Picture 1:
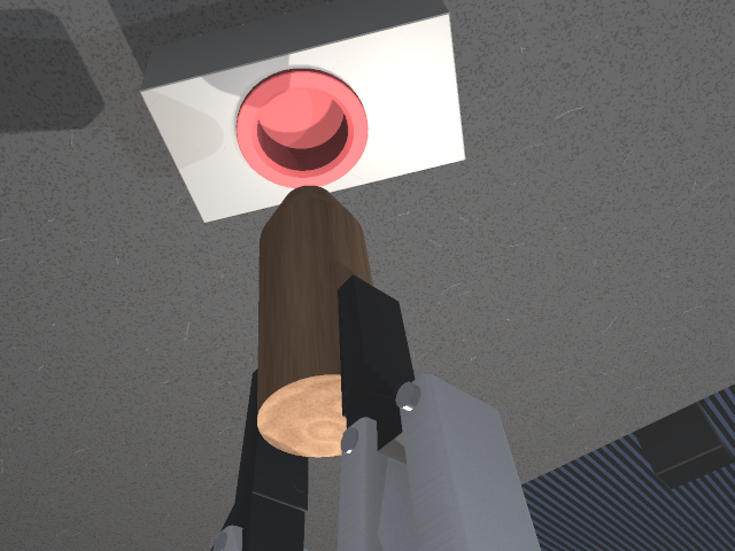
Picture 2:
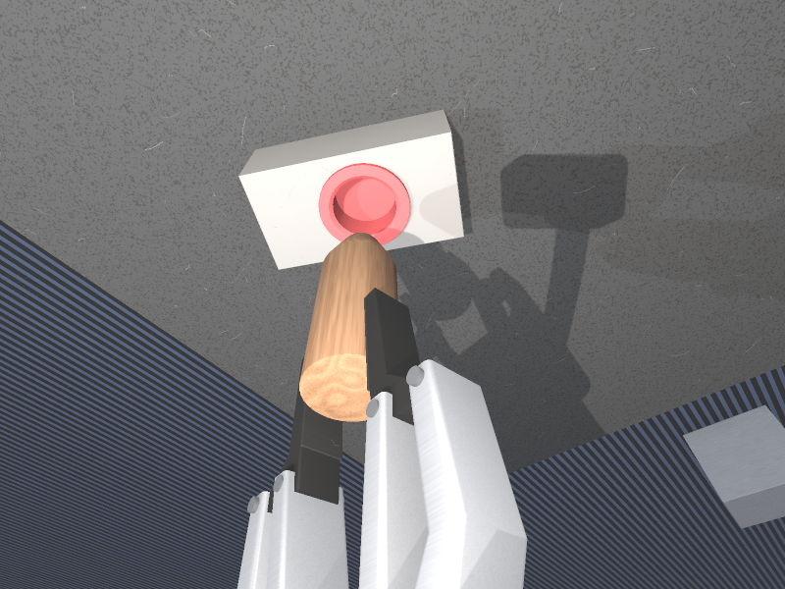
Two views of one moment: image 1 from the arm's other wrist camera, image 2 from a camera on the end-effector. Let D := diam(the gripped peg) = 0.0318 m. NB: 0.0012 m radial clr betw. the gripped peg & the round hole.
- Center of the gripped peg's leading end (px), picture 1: x=309, y=207
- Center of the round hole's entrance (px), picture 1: x=303, y=134
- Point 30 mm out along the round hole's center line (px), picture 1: x=307, y=179
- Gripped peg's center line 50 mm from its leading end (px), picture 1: x=318, y=317
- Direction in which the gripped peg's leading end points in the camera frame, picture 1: [-0.12, -0.67, 0.73]
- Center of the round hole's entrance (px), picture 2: x=364, y=209
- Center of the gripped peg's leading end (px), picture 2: x=361, y=249
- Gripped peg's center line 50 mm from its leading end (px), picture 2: x=355, y=321
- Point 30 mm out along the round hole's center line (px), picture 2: x=362, y=238
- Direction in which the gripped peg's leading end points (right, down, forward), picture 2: [0.00, -0.60, 0.80]
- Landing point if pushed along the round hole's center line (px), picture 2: x=364, y=205
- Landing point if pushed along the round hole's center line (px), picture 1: x=303, y=139
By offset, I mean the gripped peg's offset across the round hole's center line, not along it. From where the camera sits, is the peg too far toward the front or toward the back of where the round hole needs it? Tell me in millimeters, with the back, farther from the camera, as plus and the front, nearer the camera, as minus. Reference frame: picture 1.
+2.2 mm
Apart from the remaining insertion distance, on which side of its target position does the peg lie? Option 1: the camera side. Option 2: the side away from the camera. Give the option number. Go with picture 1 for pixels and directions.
2
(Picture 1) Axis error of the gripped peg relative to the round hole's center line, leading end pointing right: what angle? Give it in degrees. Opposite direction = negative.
+0.2
